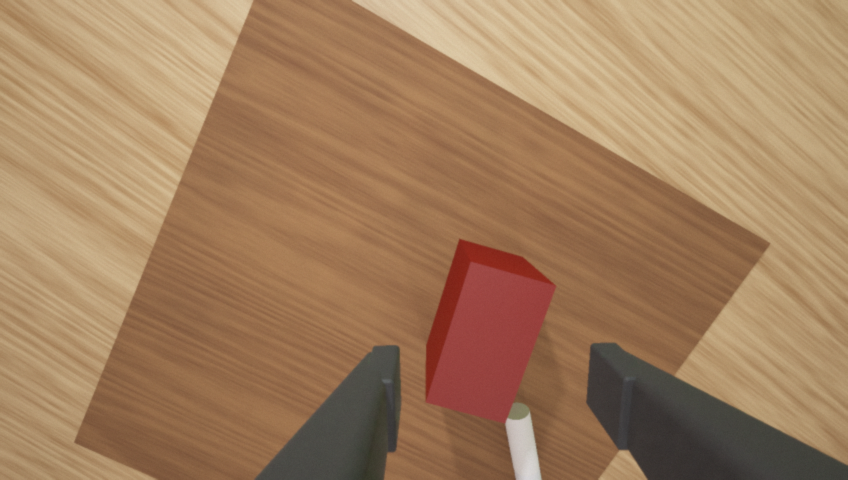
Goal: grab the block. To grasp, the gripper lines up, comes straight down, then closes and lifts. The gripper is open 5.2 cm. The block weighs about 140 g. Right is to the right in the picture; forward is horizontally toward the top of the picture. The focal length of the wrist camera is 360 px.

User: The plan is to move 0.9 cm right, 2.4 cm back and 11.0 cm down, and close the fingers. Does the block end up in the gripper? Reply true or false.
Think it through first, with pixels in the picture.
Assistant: Open fingertips: [429, 309] and [517, 308]
Their height above the table: 0.8 cm
Way in: clear.
The fingers overlap it by 4.9 cm from their tips.
Width at the pads: 4.6 cm
Once gripped, the pads press on it about 10° from head-on.
Weight: about 140 g
Center of mass: [479, 321], 0.1 cm horizontally from the middle of where it's gripped
The pads can hold that.
Answer: true

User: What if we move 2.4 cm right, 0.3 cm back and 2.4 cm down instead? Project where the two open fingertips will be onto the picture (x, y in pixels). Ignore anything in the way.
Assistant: [474, 346] and [625, 344]

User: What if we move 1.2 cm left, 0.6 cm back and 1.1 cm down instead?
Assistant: [364, 373] and [530, 372]
